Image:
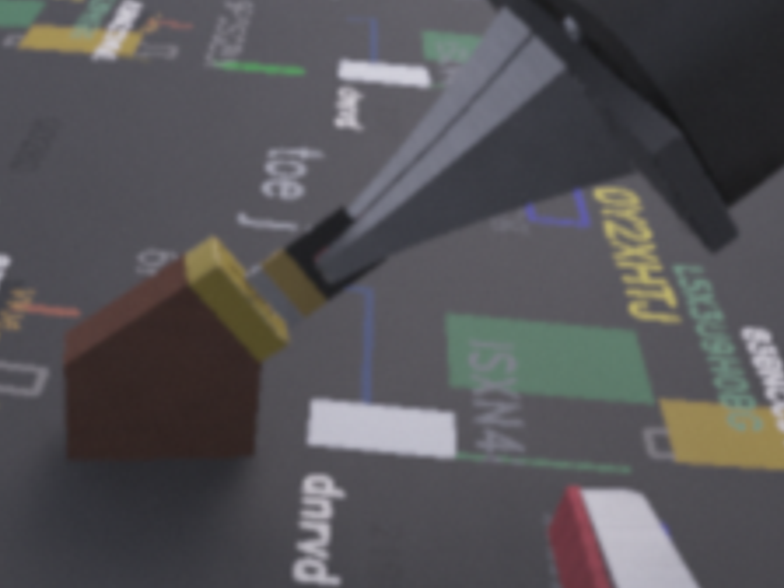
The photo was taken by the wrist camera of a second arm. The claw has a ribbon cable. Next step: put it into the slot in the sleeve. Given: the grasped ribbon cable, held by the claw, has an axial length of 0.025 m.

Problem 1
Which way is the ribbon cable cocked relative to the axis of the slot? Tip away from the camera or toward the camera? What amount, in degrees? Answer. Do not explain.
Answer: 0 deg
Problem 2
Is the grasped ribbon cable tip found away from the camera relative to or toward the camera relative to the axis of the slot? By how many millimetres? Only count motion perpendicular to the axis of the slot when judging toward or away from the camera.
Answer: Unclear from this view: probably between 4.0 mm toward and 10.0 mm away. I'd look again from closer, or from another side.
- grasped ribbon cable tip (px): [267, 302]
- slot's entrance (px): [252, 290]
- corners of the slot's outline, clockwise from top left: [229, 262], [273, 313], [274, 317], [230, 267]
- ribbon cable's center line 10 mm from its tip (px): [305, 275]
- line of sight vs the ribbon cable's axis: 76 deg
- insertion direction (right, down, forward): [-0.79, 0.54, 0.28]
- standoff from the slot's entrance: 1.2 mm
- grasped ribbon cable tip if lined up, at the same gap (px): [257, 287]
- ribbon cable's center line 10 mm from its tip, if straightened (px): [307, 277]
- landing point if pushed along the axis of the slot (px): [262, 305]
